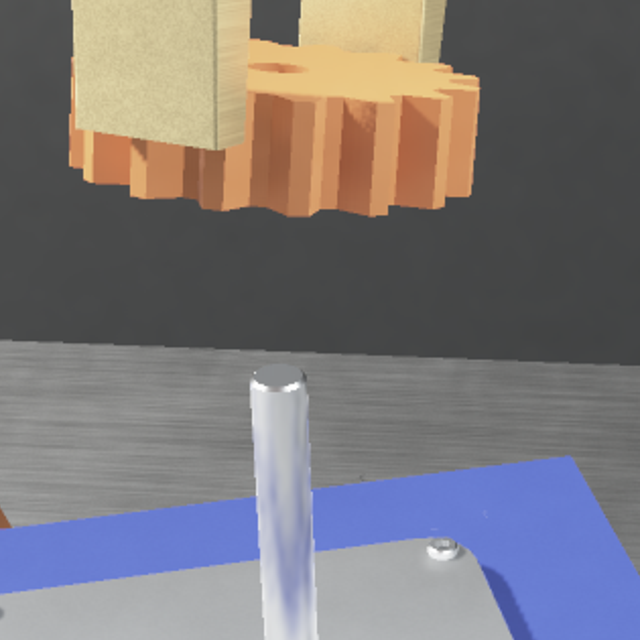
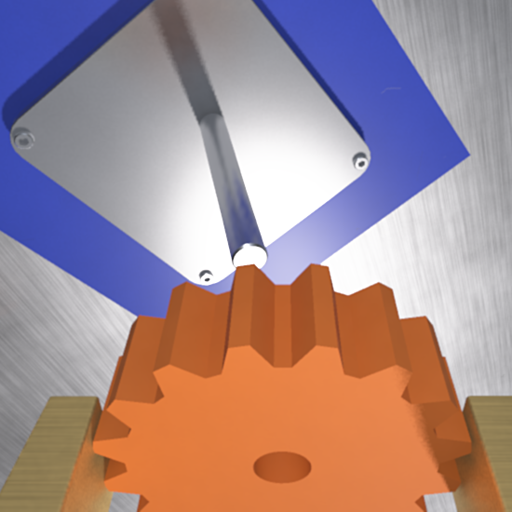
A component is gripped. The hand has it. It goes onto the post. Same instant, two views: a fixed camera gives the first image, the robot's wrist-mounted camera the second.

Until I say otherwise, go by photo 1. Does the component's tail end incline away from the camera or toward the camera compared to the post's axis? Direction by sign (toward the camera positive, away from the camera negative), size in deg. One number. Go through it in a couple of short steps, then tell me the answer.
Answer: If it were straight, the component would be seen about 67° from end-on
It's seen about 79° from end-on
Its tail end leans 79 - 67 = 12° away from the camera, so its leading end points toward the camera
So: -12
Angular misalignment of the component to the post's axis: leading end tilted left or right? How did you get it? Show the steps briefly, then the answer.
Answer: Leading end at (272, 172)
10 mm back along its center line: (276, 98)
If it were straight, that would be at (268, 102)
The difference has a component of 7.9 px right
At about 7.52 px/mm, that's 7.9 / 7.52 = 1.1 mm
Its tail end leans asin(1.1 / 10) = 6° that way, so its leading end points left
So: Left
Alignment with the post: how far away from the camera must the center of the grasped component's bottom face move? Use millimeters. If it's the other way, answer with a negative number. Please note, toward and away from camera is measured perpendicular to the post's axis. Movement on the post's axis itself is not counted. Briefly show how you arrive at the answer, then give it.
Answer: Photo 1: leading end at (272, 172), post at (278, 375)
Photo 2: leading end at (282, 382), post at (250, 259)
Let g be the gap along the axis, d the offset away from photo 1's camera, and s the offset to the right in photo 1
s ≈ 0.6 mm
In photo 1 it looks 27.4 mm out along the axis: 0.88 g + 0.48 d = 27.4
In photo 2 it looks -0.4 mm across the axis (right is positive): -0.95 d - 0.31 s = -0.4
Solving: g = 31.0 mm, d = 0.2 mm
So: -0.2
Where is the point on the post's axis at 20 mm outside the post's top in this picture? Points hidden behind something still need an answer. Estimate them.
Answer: (271, 248)
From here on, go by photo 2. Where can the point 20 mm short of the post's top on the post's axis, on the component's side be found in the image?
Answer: (270, 331)
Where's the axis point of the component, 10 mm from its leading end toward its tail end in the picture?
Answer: (282, 440)
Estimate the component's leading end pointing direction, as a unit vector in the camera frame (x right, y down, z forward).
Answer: [0.00, -0.53, 0.85]
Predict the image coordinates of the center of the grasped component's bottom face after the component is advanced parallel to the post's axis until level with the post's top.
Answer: (248, 258)
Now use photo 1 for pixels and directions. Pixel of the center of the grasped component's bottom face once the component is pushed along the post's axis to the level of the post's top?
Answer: (282, 374)
